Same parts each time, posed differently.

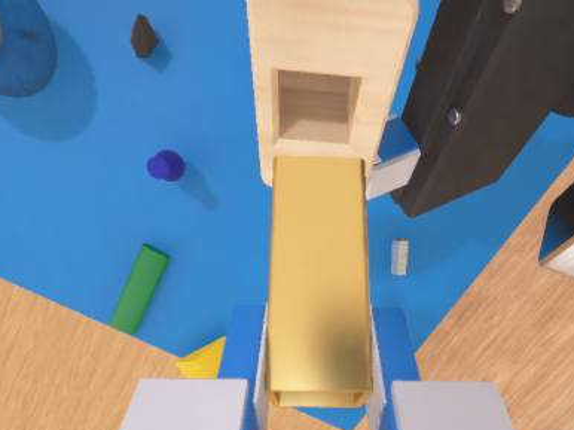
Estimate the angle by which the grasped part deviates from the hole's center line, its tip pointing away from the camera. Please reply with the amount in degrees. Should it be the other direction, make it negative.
1.7

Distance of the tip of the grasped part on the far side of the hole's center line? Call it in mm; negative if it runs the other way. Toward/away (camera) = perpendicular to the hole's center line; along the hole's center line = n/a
-4.9

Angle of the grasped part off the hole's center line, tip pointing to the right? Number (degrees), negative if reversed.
-0.2

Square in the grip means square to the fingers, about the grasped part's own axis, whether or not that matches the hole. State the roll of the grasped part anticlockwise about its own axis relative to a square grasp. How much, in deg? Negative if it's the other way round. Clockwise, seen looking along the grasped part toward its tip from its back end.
0.0

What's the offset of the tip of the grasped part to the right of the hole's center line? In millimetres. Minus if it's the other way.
0.5

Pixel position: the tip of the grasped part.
(318, 189)

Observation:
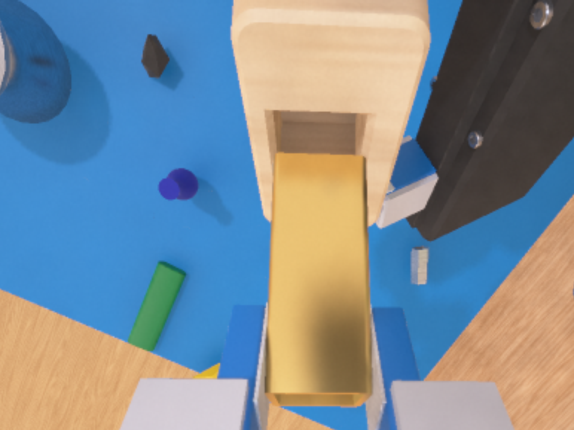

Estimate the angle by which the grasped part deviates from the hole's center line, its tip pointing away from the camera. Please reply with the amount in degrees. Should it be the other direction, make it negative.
0.0

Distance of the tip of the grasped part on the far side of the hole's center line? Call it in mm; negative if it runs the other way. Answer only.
0.0

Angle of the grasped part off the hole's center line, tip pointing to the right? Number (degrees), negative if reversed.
0.0

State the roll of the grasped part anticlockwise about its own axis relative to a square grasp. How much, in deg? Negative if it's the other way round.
0.0

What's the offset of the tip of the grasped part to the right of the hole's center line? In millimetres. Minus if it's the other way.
0.0

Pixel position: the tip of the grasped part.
(319, 186)

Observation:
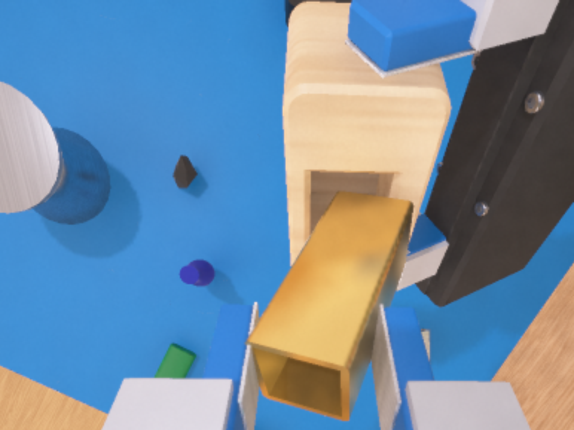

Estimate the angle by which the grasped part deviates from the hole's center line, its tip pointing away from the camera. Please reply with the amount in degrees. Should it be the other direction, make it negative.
10.4

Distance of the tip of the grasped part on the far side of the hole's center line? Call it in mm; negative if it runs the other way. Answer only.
2.6

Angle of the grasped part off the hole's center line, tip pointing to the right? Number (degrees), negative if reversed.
19.2

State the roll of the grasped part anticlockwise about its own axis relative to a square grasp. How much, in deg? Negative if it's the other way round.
5.9

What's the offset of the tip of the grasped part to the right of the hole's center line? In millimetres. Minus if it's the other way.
5.8

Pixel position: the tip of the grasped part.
(372, 231)

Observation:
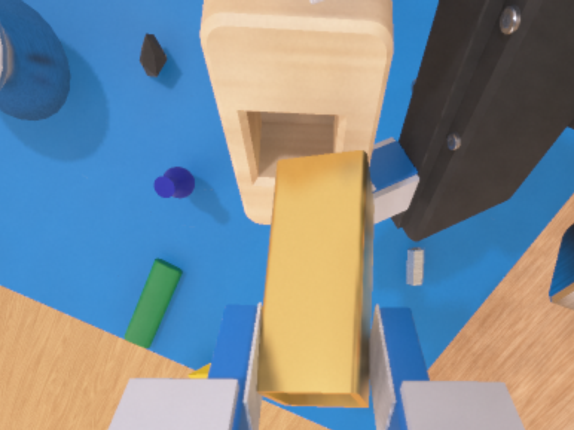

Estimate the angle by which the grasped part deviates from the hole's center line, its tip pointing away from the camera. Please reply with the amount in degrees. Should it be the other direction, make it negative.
0.0

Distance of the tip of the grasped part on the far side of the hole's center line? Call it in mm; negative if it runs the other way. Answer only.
-2.2

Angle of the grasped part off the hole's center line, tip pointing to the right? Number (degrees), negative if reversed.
2.3

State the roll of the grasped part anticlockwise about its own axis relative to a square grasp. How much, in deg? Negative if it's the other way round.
14.7

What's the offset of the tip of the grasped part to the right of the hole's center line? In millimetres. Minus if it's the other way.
8.6

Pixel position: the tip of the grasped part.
(329, 187)
